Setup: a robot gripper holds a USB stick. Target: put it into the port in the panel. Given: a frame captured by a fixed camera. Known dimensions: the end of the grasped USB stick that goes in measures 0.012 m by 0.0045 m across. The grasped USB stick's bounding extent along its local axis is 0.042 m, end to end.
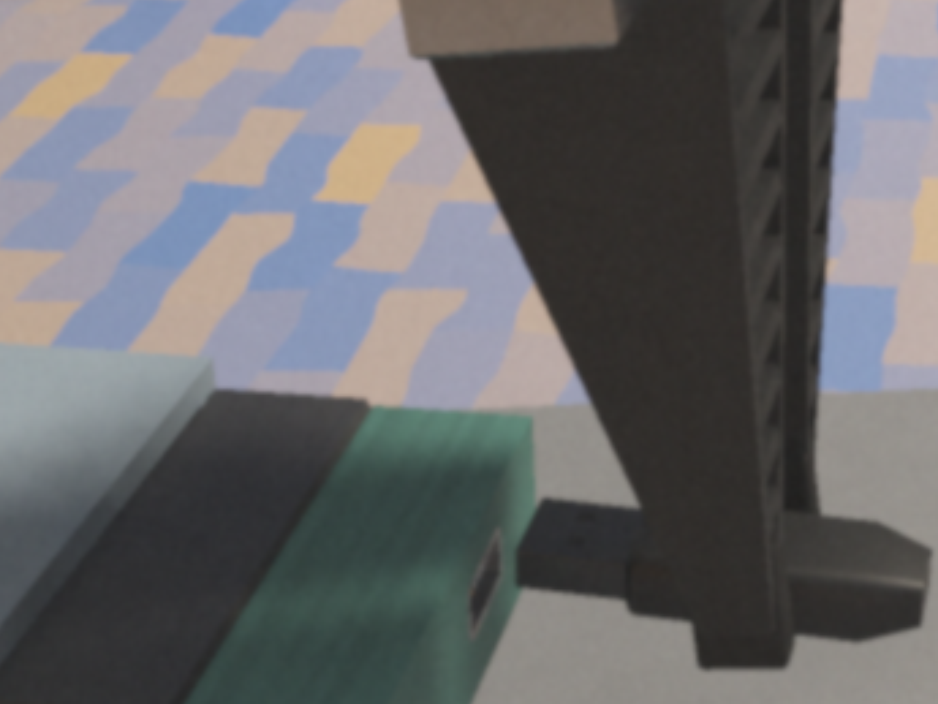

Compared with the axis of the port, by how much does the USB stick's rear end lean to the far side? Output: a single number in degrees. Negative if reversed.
0
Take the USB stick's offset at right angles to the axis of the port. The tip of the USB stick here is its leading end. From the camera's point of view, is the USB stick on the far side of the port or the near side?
The far side
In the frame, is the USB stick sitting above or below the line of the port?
Above
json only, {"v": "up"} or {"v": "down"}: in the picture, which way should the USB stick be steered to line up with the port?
{"v": "down"}
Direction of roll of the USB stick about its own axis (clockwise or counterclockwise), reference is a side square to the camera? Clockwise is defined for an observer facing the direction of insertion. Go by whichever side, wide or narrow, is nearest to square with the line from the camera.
Counterclockwise
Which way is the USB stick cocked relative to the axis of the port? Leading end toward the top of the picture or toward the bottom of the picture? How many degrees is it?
2° up
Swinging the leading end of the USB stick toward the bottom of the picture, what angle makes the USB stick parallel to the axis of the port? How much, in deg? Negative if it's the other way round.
2
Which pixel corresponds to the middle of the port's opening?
(485, 583)
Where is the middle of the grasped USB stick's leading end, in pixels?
(528, 541)
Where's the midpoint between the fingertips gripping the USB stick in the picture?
(763, 604)
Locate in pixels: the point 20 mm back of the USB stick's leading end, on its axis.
(715, 563)
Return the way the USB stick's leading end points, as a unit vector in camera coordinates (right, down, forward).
[-0.98, -0.11, 0.17]
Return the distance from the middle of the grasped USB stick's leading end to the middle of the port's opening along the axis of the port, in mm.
4
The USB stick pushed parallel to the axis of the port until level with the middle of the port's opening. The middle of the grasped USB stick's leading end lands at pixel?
(495, 538)
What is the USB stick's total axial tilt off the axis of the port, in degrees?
2
